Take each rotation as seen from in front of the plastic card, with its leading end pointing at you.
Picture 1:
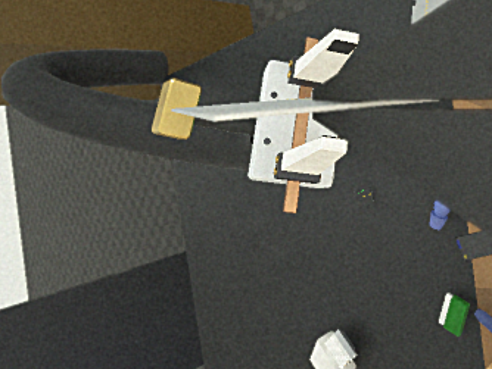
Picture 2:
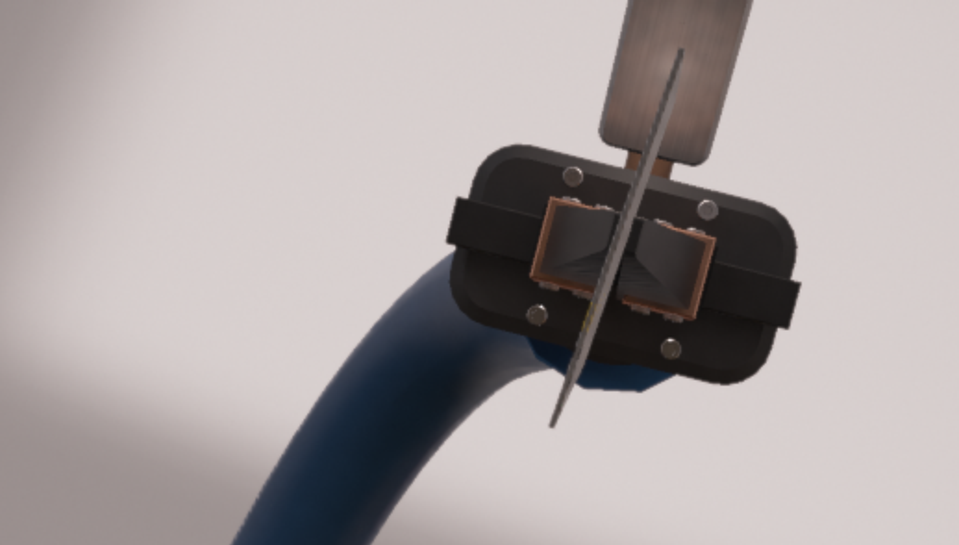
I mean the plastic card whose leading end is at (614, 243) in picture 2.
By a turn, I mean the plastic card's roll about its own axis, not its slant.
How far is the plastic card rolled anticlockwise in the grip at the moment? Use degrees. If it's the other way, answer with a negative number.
-5
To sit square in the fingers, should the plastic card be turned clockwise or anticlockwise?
anticlockwise
